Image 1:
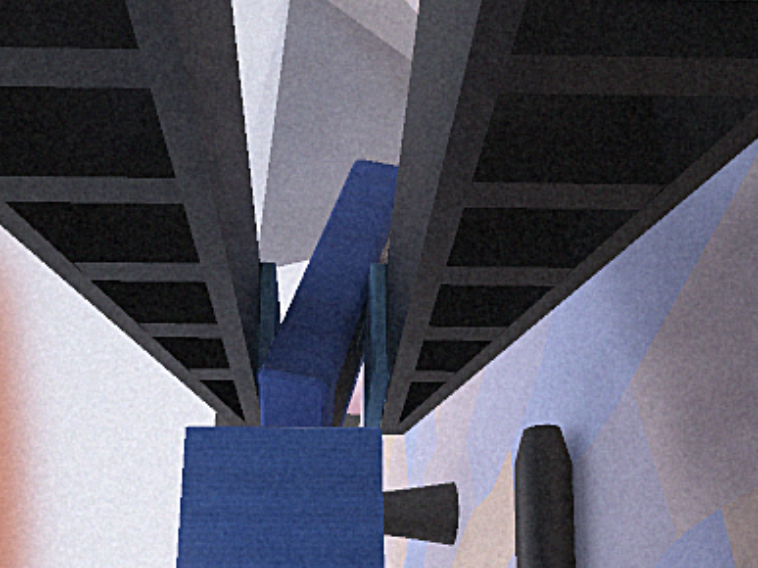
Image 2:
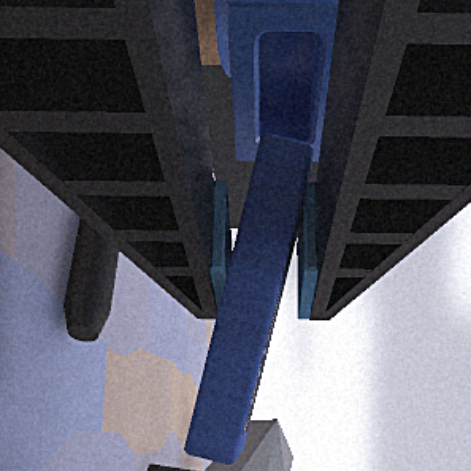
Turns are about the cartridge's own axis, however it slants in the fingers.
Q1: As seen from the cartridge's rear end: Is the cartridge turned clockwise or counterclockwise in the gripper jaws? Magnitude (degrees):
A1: counterclockwise, 2°
